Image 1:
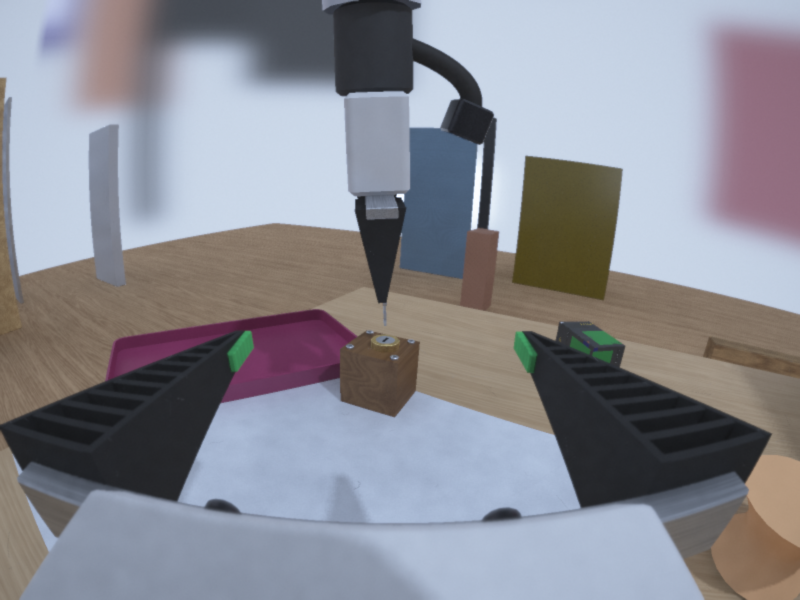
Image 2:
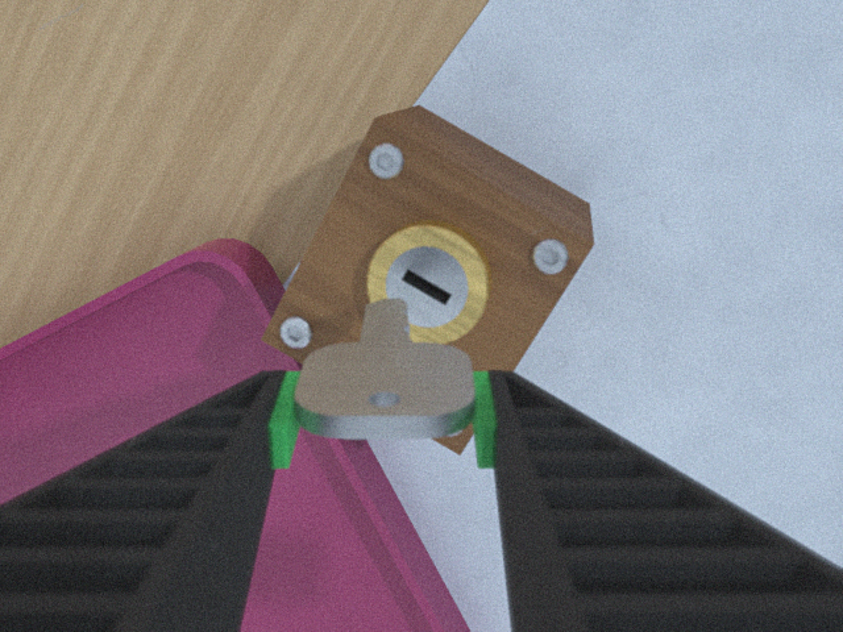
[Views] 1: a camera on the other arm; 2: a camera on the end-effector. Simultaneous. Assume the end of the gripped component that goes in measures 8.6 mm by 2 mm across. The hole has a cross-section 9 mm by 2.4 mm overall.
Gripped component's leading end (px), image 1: (385, 325)
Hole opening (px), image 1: (385, 339)
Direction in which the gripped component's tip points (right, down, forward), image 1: [0.02, 0.88, 0.48]
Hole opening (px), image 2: (426, 287)
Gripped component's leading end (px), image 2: (393, 303)
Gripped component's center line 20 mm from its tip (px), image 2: (389, 352)
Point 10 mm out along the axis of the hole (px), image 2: (416, 302)
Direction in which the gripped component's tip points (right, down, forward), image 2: [0.00, -0.36, 0.93]
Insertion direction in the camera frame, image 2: [0.16, -0.27, 0.95]
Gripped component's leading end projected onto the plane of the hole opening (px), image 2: (405, 288)
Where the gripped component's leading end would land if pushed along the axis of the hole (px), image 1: (384, 337)
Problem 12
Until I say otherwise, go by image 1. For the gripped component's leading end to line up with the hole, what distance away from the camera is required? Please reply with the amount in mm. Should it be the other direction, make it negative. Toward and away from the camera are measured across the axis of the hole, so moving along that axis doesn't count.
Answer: -4
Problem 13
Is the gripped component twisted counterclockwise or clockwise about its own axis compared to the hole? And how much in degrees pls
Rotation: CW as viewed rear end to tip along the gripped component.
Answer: 28° counterclockwise
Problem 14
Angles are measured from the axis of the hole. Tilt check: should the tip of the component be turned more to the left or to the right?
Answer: left
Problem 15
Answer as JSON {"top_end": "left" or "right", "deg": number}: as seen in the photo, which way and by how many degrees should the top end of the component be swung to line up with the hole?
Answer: {"top_end": "right", "deg": 4}
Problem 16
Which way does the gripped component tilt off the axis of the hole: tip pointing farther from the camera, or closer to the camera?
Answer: Farther
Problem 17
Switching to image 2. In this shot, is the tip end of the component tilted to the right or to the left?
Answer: It's tilted to the left.
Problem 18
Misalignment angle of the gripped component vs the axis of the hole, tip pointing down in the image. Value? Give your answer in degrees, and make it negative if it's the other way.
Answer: -5
